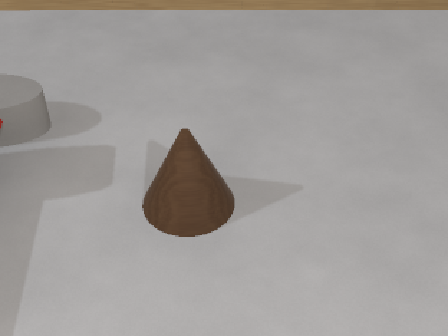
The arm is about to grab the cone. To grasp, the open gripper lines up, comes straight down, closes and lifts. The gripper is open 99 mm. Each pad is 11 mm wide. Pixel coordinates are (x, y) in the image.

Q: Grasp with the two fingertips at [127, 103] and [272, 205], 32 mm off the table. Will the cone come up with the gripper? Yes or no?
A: Yes
